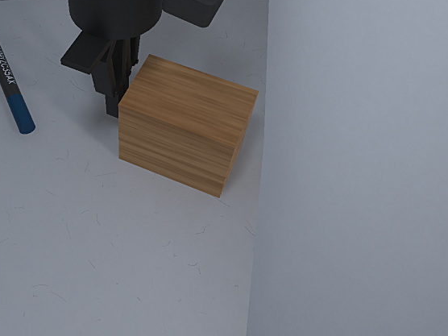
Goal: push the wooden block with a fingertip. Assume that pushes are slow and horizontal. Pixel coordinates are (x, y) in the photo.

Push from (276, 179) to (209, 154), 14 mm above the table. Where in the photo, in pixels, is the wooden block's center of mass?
(184, 126)

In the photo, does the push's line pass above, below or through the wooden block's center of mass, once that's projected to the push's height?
Through it

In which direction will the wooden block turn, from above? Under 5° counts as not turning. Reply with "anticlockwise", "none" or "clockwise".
none
